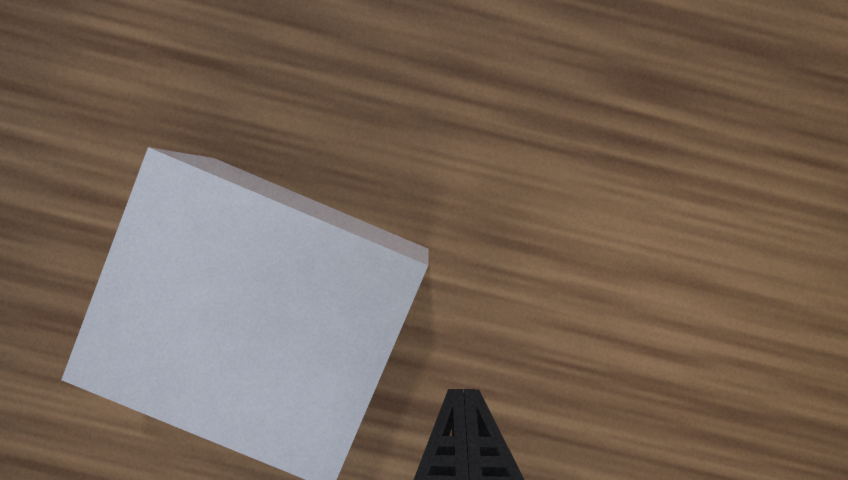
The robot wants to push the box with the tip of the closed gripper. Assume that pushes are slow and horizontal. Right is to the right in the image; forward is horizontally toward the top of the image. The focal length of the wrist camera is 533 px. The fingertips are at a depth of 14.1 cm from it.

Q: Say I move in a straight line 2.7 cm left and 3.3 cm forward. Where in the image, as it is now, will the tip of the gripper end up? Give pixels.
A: [358, 278]

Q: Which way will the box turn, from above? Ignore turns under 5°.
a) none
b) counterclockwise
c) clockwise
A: b
